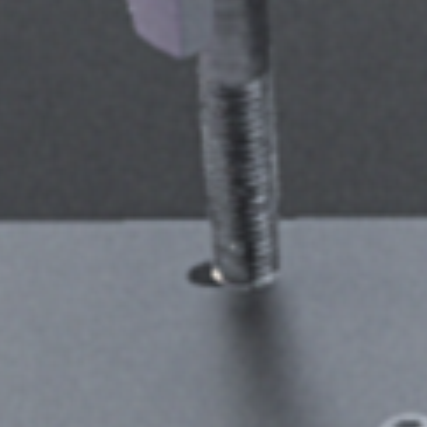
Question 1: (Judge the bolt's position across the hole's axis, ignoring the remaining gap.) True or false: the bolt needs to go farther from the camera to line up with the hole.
True

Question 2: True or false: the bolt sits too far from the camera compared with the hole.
False

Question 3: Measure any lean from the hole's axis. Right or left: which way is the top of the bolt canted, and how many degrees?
Right, 2 degrees

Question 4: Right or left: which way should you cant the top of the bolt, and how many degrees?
Left, 2 degrees

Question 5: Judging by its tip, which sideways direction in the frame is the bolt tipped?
Left

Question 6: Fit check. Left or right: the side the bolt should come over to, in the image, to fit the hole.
Left

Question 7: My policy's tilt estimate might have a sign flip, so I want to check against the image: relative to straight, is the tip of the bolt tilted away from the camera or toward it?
The tip is tilted away from the camera.
